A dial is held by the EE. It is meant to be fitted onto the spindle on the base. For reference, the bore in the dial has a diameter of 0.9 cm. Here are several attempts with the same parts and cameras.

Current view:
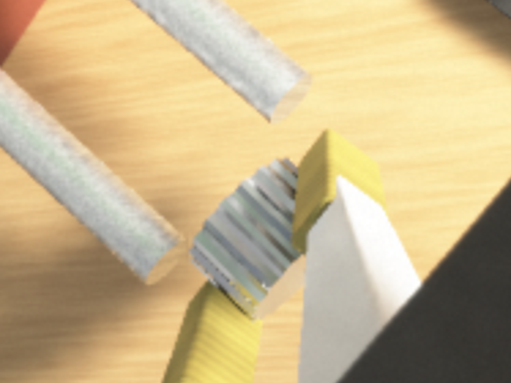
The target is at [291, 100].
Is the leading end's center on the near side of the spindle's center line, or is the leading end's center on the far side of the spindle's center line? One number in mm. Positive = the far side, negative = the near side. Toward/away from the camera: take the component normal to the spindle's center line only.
9.2

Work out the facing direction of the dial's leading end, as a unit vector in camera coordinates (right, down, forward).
[-0.71, -0.68, 0.19]

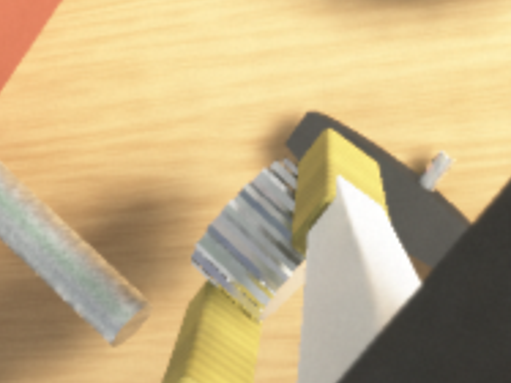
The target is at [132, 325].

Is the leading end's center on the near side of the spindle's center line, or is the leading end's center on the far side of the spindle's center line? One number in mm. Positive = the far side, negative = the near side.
-9.4

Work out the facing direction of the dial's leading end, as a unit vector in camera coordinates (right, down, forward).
[-0.73, -0.67, 0.14]

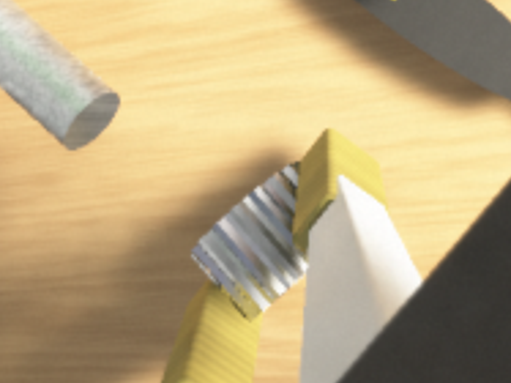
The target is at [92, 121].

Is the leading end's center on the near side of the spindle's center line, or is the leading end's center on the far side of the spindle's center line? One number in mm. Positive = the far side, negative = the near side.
31.7

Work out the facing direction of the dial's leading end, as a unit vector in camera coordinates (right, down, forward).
[-0.66, -0.75, 0.05]

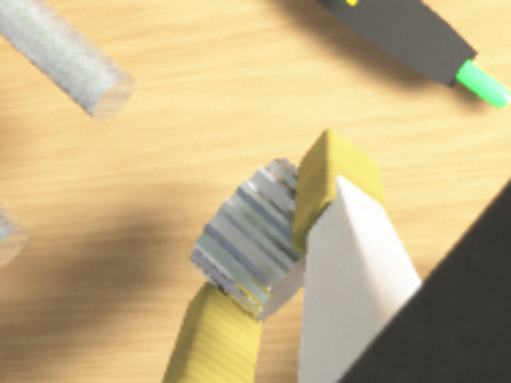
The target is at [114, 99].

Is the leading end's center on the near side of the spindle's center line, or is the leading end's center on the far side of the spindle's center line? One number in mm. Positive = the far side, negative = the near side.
0.0

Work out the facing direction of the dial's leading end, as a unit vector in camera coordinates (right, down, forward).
[-0.74, -0.65, 0.18]

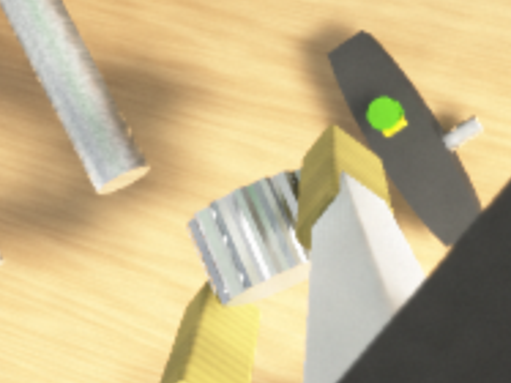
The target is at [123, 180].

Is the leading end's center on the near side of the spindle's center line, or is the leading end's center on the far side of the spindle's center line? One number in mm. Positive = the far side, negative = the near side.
-4.8

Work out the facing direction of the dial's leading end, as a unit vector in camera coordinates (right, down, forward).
[-0.41, -0.90, 0.17]

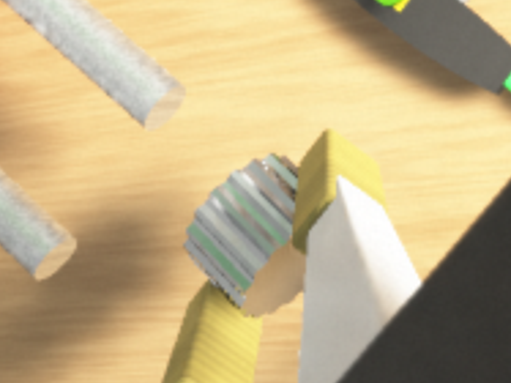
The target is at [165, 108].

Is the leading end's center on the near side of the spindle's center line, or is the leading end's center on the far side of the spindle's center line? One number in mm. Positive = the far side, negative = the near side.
2.4

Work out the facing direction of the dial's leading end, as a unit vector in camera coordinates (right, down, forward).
[-0.66, -0.65, 0.37]
